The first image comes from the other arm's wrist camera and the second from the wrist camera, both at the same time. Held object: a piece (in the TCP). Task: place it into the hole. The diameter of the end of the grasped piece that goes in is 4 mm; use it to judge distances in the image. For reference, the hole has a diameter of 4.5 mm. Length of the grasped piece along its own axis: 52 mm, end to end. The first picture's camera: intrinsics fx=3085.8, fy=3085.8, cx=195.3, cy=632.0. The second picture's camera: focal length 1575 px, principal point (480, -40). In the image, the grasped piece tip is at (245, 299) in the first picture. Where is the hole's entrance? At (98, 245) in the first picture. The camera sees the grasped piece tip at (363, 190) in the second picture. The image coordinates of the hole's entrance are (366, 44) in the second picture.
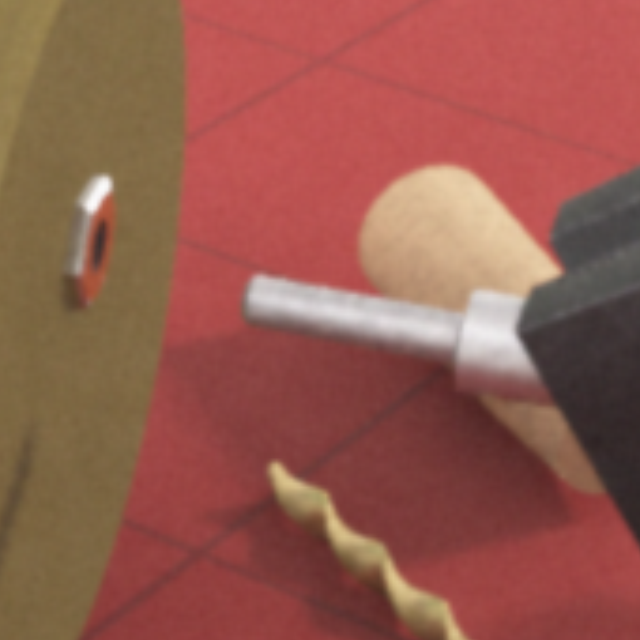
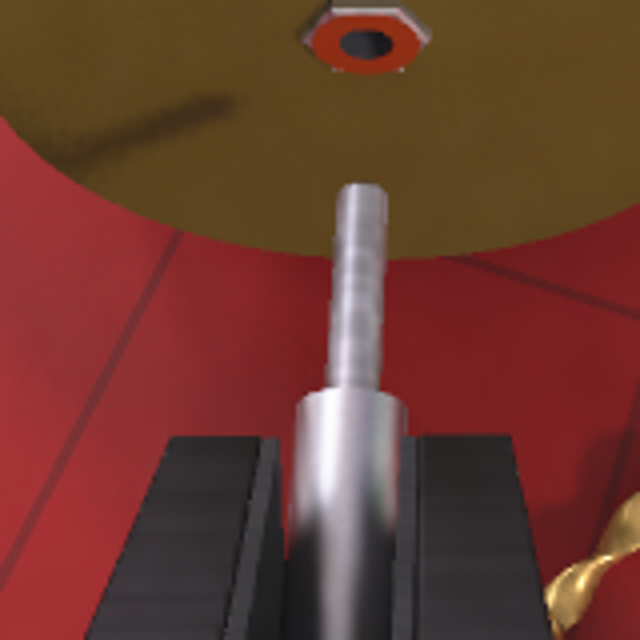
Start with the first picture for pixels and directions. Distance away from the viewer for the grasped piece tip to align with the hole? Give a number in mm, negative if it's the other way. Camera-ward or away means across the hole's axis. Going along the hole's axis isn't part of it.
-1.2

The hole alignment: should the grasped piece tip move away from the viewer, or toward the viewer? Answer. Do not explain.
toward
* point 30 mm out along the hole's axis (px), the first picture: (467, 310)
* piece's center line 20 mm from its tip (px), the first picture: (491, 345)
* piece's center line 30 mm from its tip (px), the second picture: (343, 581)
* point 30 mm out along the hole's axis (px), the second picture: (353, 393)
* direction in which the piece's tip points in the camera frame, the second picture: [0.00, -0.80, 0.61]
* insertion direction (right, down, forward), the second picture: [-0.01, -0.80, 0.61]
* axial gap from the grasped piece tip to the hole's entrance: 12.3 mm
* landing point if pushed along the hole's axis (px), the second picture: (367, 61)
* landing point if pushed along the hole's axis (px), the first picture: (97, 273)
